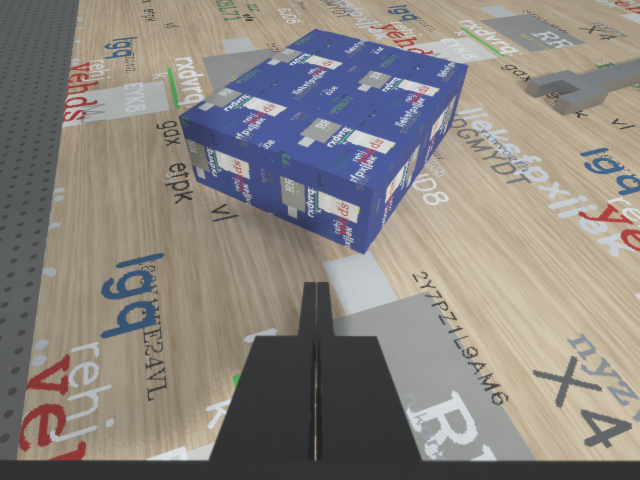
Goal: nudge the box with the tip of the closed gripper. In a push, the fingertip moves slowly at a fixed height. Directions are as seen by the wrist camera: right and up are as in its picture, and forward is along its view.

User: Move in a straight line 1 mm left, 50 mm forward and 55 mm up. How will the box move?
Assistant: It slides along with almost no turn.

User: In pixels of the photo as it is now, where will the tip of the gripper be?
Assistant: (315, 188)
